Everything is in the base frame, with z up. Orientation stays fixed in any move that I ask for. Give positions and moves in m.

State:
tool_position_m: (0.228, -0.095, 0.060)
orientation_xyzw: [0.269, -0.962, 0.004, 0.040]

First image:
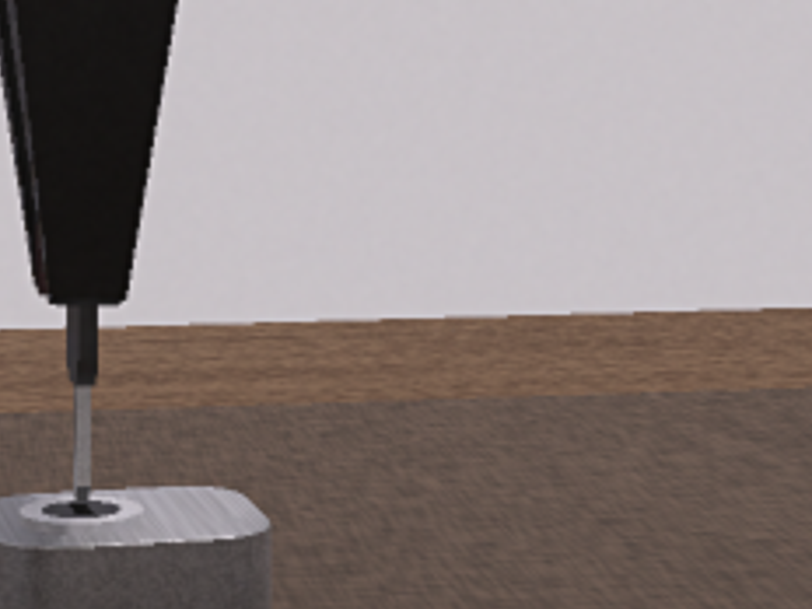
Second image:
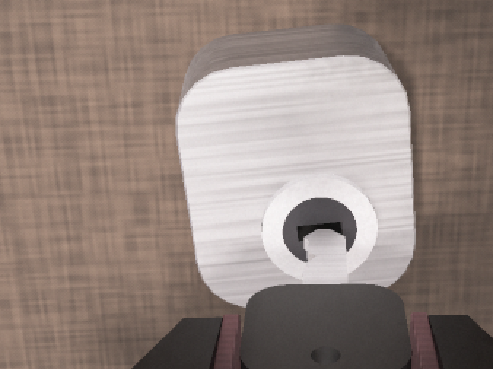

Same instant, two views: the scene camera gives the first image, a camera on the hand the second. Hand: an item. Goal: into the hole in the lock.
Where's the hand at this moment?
(0.228, -0.095, 0.060)
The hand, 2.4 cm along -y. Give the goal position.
(0.228, -0.119, 0.060)
